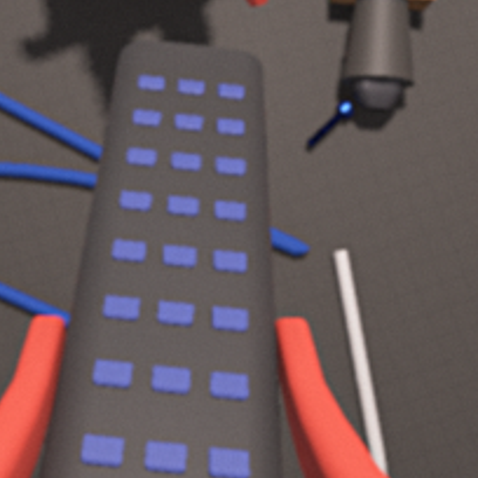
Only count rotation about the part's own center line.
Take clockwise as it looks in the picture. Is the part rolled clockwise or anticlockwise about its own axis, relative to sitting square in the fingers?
Clockwise
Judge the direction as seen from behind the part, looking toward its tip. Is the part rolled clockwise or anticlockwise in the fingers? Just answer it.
Clockwise
